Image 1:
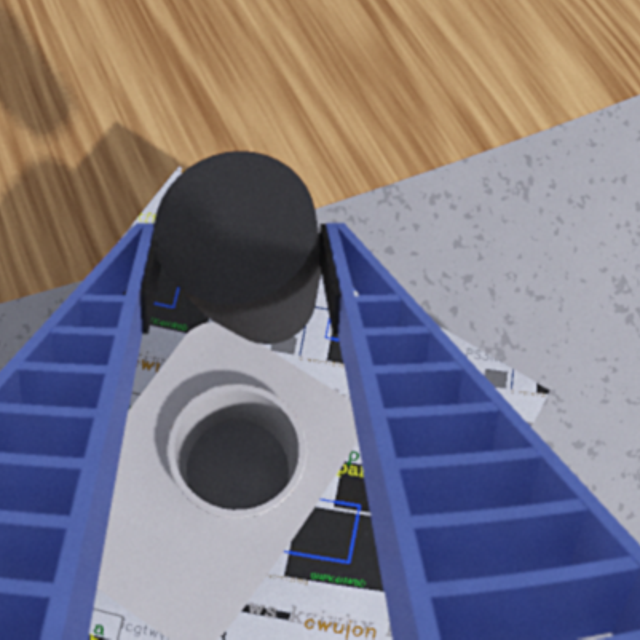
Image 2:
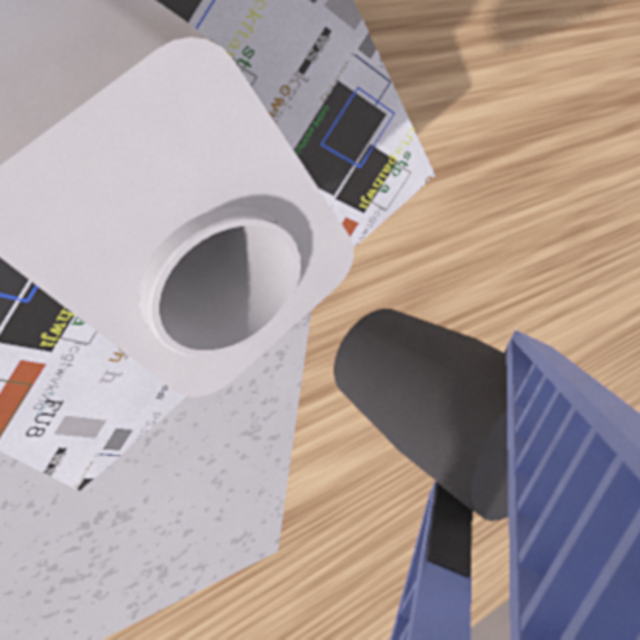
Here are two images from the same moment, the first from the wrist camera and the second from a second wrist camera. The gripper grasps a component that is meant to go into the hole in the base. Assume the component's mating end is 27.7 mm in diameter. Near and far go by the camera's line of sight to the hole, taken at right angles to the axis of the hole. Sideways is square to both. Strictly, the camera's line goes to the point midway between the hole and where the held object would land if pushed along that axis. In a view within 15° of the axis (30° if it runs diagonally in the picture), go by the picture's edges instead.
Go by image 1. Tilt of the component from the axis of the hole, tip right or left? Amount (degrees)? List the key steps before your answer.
Tip at (268, 298)
30 mm back along its center line: (247, 253)
If it were straight, that would be at (273, 250)
The difference has a component of 26.2 px left
At about 5.21 px/mm, that's 26.2 / 5.21 = 5.0 mm
Its rear end leans asin(5.0 / 30) = 10° that way, so its tip points right
Answer: 10° right

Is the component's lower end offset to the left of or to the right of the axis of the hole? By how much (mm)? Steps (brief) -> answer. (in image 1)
Tip at (268, 298), hole at (236, 449)
Gap along the axis ≈ 11.8 mm
Pushed straight in, it lands at (267, 313)
Its miss has a component of 30.8 px right
Scale that way ≈ 4.33 px/mm
Offset = 30.8 / 4.33 = 7.1 mm
Answer: 7.1 mm right

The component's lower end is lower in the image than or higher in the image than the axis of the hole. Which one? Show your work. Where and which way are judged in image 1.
Tip at (268, 298), hole at (236, 449)
Gap along the axis ≈ 11.8 mm
Pushed straight in, it lands at (267, 313)
Its miss has a component of 136.8 px toward the top of the picture
Scale that way ≈ 4.15 px/mm
Offset = 136.8 / 4.15 = 33.0 mm
Answer: Higher

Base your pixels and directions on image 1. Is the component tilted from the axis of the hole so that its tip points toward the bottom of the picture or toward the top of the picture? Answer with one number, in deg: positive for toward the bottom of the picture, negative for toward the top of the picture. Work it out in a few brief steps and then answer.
Tip at (268, 298)
30 mm back along its center line: (247, 253)
If it were straight, that would be at (273, 250)
The difference has a component of 1.4 px toward the bottom of the picture
At about 4.83 px/mm, that's 1.4 / 4.83 = 0.3 mm
Its rear end leans asin(0.3 / 30) = 1° that way, so its tip points toward the top of the picture
Answer: -1
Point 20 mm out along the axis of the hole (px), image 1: (236, 437)
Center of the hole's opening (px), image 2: (230, 289)
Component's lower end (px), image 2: (373, 353)
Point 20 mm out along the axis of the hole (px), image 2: (284, 346)
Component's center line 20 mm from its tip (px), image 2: (435, 392)
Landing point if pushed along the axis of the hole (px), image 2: (343, 325)
